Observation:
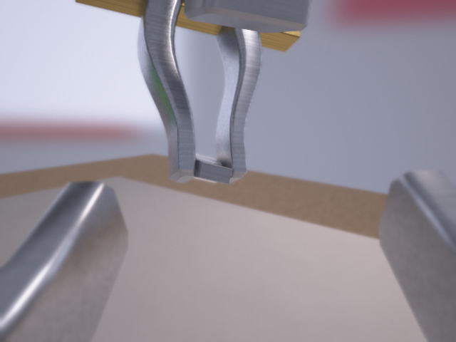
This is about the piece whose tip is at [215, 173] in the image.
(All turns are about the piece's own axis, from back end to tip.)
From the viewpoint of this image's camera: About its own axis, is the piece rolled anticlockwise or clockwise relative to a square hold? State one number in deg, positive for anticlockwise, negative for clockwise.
-10
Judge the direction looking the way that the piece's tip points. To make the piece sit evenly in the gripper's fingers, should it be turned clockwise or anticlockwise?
Clockwise
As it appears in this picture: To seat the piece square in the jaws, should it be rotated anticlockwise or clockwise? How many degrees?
10° anticlockwise
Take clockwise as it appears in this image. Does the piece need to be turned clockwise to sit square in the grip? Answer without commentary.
No
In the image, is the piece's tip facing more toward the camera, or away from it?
Toward
